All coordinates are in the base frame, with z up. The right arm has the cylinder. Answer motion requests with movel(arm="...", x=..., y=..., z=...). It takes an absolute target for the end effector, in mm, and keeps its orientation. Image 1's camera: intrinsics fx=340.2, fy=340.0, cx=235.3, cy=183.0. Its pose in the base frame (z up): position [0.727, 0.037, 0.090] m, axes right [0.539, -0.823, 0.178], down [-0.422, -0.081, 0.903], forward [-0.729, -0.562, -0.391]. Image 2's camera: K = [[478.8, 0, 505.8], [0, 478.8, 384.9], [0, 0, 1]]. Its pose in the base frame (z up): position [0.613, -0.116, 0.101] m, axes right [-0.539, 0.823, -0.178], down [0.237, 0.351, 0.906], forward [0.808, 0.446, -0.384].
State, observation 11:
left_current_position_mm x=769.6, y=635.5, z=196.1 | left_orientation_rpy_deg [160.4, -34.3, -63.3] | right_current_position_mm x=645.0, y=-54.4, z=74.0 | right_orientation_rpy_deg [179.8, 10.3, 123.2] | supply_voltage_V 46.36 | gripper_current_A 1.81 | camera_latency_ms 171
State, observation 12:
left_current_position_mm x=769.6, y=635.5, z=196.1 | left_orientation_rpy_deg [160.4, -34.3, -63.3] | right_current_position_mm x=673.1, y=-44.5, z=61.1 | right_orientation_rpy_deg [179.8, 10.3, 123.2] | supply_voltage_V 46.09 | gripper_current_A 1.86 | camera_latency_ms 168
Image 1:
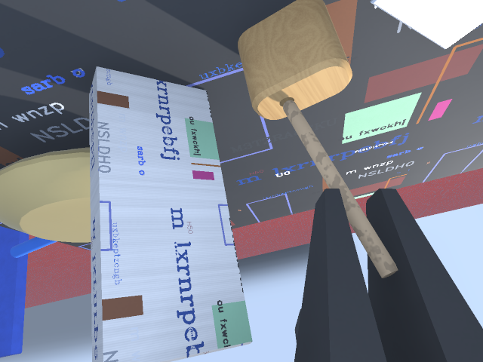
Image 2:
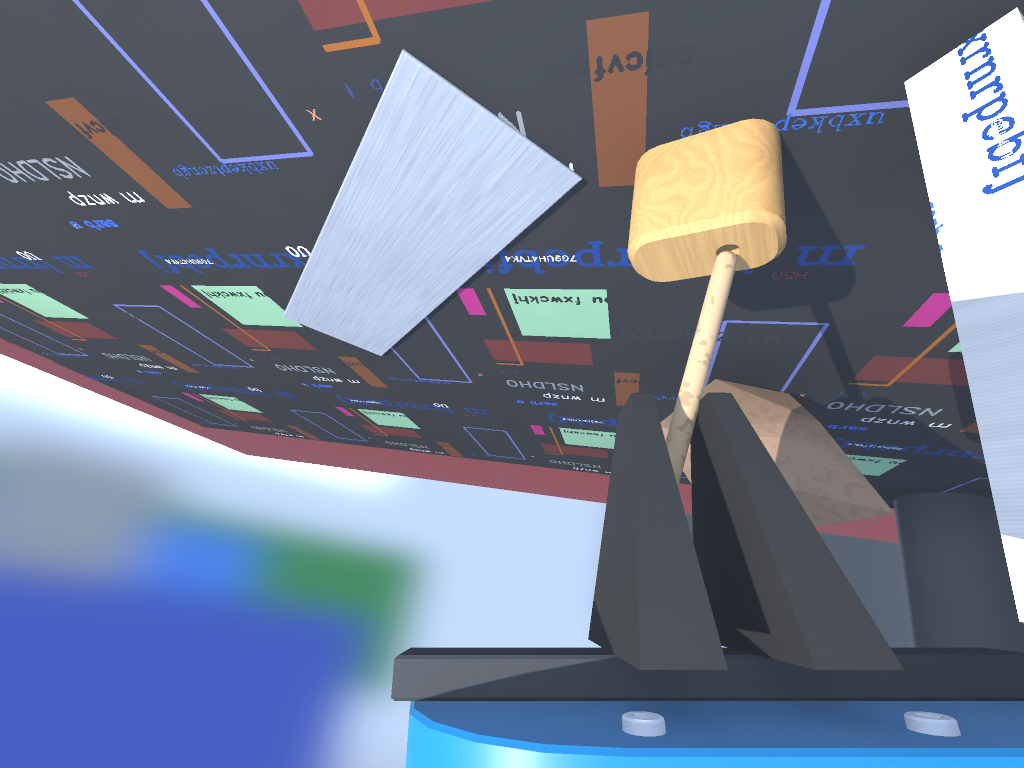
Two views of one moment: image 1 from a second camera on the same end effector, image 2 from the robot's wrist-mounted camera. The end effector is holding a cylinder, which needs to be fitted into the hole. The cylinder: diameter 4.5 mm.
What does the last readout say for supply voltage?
46.09 V
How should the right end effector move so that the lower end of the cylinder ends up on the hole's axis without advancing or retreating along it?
movel(arm="right", x=673.1, y=-44.5, z=61.1)
